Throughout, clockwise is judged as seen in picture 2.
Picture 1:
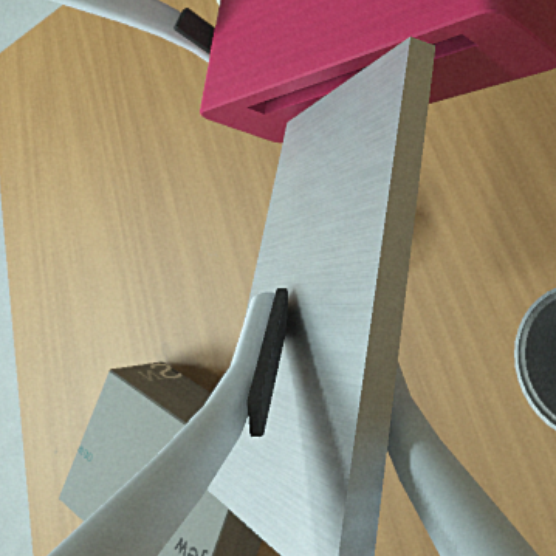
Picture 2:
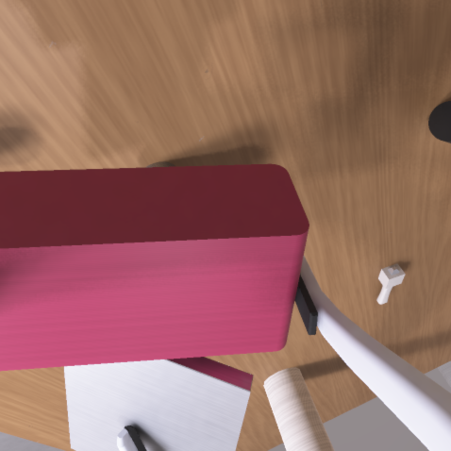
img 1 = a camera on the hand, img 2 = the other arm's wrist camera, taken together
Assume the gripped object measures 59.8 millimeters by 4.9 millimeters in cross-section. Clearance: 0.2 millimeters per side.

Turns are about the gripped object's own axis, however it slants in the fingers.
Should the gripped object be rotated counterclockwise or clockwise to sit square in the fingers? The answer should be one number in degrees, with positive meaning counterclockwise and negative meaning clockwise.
-28
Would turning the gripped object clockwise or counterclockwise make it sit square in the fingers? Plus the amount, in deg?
clockwise, 28°
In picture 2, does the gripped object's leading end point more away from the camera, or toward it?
toward
